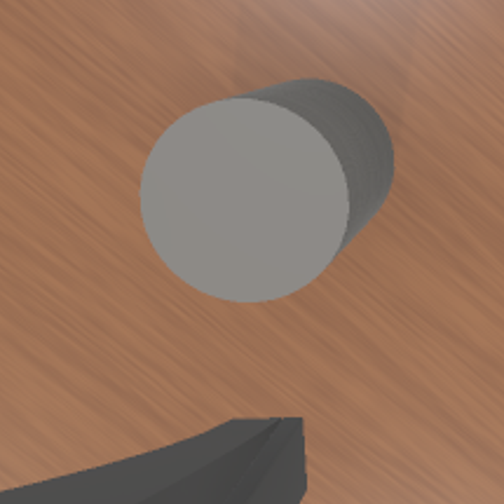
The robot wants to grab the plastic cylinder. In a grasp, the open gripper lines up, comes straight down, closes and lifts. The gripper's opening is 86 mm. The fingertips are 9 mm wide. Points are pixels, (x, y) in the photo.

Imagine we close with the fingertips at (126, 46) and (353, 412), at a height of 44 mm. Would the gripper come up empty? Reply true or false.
false
